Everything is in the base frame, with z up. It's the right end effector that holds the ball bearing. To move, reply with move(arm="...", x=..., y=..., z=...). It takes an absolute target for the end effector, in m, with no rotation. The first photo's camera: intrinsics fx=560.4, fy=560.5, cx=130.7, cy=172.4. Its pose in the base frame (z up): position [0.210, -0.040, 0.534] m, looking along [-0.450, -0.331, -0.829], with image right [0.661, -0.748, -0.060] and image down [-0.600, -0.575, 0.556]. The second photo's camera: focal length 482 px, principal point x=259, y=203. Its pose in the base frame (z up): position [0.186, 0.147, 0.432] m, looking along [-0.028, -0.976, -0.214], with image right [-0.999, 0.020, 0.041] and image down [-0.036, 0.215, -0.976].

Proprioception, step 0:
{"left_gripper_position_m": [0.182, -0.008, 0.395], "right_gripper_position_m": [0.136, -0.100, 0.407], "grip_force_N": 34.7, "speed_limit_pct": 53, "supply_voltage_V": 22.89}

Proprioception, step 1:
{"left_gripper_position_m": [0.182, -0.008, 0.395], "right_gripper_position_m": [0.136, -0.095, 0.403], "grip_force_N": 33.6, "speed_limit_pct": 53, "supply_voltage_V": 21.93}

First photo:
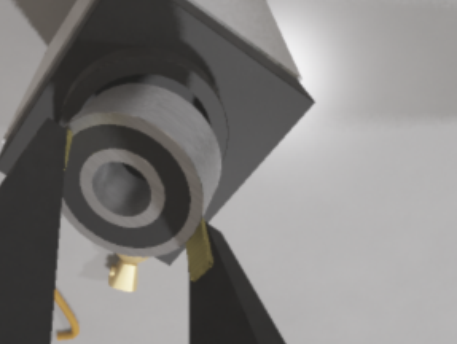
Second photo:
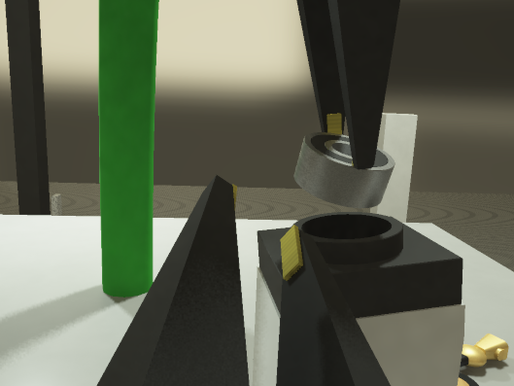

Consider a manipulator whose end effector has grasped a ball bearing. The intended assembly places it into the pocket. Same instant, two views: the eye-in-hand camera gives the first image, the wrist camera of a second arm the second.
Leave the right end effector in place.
move(arm="right", x=0.136, y=-0.095, z=0.403)

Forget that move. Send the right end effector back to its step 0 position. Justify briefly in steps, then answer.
Now at [0.136, -0.095, 0.403]
Move by [0.000, -0.005, 0.004]
x: 0.136 + 0.000 = 0.136
y: -0.095 - 0.005 = -0.100
z: 0.403 + 0.004 = 0.407
=> move(arm="right", x=0.136, y=-0.100, z=0.407)
